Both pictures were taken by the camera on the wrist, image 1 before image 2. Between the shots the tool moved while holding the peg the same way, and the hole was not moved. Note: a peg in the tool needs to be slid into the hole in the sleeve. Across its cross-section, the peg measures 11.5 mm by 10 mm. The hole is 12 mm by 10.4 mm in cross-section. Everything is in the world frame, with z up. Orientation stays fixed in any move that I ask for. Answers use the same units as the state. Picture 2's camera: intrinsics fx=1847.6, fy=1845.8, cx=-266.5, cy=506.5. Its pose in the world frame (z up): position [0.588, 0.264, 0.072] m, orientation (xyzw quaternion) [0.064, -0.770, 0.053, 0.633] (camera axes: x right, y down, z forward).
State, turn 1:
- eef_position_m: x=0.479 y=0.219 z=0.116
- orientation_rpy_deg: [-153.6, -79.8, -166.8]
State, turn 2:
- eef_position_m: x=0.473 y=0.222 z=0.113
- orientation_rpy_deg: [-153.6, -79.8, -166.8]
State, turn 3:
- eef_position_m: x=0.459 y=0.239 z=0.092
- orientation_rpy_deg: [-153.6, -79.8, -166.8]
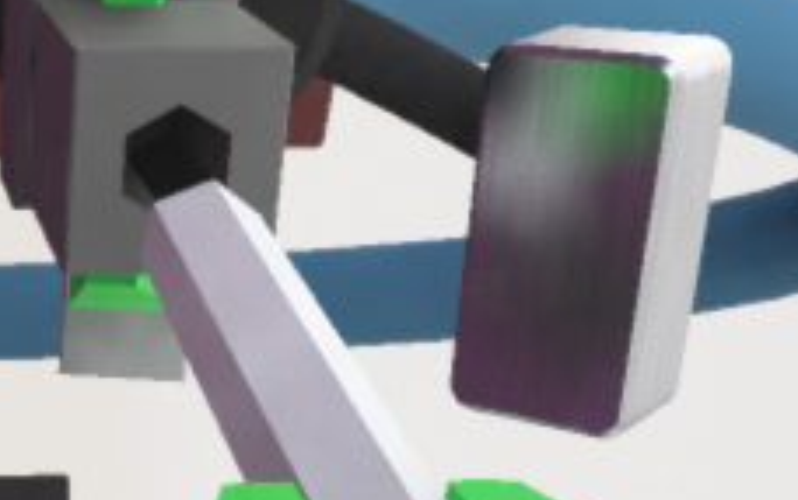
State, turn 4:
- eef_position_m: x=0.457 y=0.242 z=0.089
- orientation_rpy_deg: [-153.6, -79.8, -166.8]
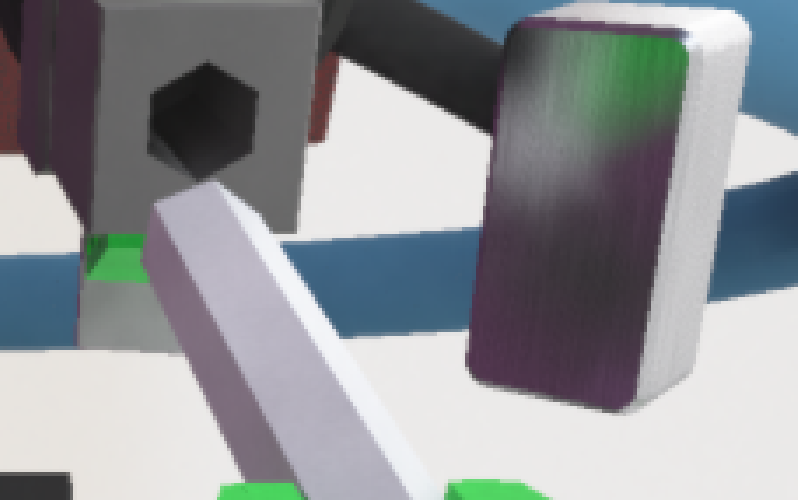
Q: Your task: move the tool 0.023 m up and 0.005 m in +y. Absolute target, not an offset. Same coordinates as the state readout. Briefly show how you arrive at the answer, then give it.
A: Now at x=0.457 y=0.242 z=0.089
Move by x=0.000 y=0.005 z=0.023
x: 0.457 + 0.000 = 0.457
y: 0.242 + 0.005 = 0.247
z: 0.089 + 0.023 = 0.112
Final answer: x=0.457 y=0.247 z=0.112
